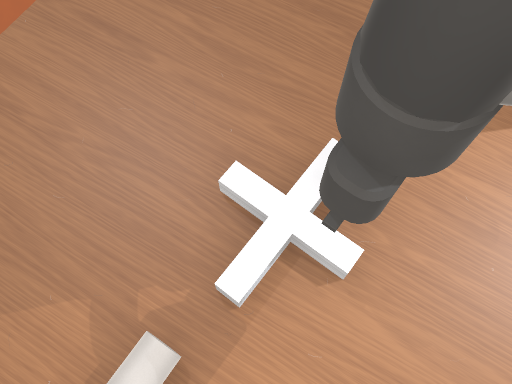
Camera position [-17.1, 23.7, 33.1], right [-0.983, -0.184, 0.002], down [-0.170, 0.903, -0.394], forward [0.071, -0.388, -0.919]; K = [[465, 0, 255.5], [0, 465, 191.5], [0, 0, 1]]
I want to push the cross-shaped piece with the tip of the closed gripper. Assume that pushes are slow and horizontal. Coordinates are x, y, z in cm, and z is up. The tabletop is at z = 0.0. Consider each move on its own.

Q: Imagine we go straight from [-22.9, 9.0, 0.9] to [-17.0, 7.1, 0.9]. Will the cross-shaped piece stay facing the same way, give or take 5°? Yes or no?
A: No

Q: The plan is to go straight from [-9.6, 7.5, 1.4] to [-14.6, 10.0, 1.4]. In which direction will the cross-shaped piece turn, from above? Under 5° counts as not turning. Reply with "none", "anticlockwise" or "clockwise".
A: none

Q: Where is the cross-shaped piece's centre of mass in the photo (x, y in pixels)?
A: [288, 218]

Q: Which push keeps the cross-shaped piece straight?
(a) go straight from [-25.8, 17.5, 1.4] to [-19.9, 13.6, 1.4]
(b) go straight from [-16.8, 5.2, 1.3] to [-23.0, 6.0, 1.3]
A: (a)

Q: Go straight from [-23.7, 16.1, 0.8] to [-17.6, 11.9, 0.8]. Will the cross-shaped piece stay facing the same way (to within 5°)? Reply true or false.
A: true

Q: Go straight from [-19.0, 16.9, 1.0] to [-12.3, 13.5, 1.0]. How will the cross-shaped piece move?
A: It slides, and turns clockwise by about 45° (seen from above).

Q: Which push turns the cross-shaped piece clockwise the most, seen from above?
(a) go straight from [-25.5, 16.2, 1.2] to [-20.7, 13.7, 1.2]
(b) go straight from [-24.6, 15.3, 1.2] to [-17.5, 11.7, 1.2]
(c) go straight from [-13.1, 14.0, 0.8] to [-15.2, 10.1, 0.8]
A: (c)

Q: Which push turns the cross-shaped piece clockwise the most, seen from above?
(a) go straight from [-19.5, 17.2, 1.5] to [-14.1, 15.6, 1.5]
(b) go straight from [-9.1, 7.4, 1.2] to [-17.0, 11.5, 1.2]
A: (a)

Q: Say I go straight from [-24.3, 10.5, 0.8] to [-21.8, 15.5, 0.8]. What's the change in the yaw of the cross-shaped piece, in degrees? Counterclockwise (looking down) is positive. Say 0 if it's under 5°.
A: -29

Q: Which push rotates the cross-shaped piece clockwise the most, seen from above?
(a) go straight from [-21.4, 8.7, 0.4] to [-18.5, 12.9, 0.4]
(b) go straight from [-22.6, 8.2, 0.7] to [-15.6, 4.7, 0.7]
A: (a)
